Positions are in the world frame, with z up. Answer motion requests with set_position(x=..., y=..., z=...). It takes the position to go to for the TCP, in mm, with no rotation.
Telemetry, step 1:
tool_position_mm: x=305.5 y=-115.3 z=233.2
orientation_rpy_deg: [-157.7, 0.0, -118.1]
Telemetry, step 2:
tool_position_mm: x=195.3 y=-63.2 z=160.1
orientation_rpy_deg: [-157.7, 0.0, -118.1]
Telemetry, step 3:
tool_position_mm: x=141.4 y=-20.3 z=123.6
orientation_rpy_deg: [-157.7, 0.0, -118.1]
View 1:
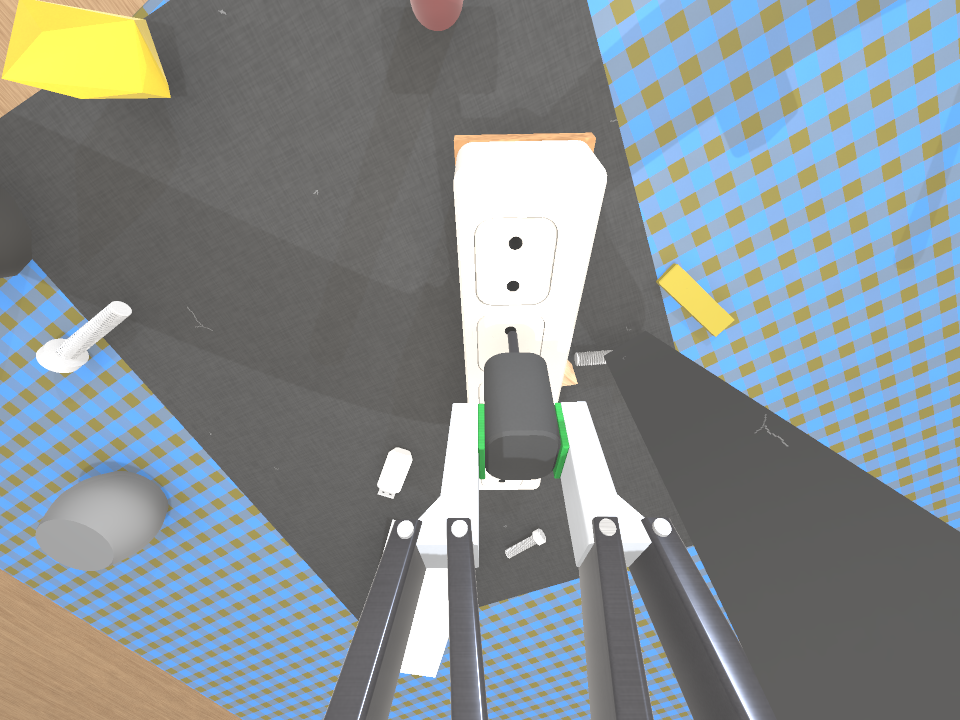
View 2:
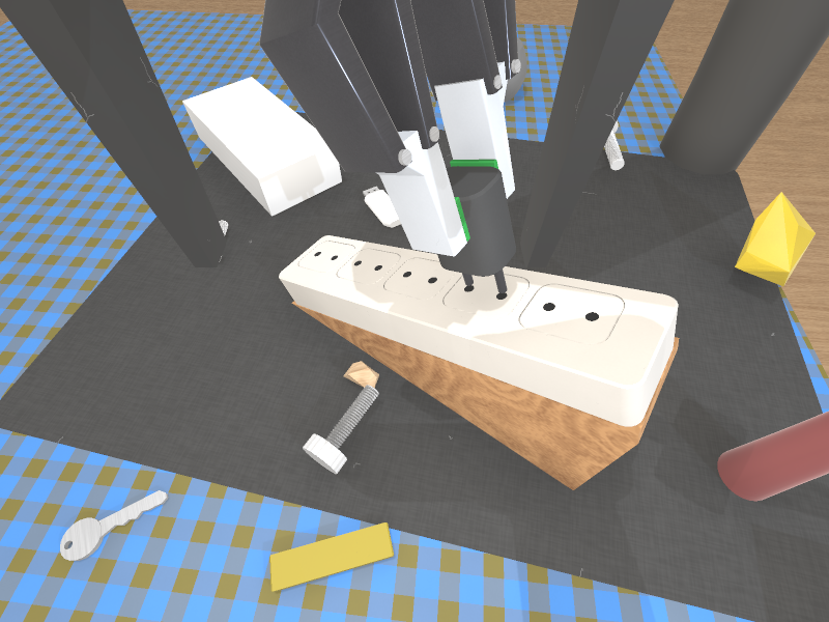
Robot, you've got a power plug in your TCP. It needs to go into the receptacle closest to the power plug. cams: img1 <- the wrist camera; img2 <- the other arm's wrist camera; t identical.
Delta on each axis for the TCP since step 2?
x=-53.9 y=42.9 z=-36.5

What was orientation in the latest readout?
[-157.7, 0.0, -118.1]
